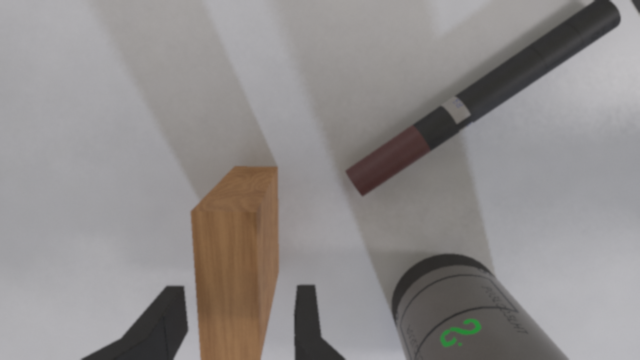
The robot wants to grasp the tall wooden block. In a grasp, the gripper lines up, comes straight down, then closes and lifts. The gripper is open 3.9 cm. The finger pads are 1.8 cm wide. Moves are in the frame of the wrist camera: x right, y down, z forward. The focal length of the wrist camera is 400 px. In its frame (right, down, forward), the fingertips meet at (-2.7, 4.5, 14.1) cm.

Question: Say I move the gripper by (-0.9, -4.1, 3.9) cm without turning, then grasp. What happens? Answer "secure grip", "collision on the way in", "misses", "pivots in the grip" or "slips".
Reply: secure grip

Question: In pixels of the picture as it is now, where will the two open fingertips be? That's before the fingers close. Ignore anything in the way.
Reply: (196, 189) and (282, 188)
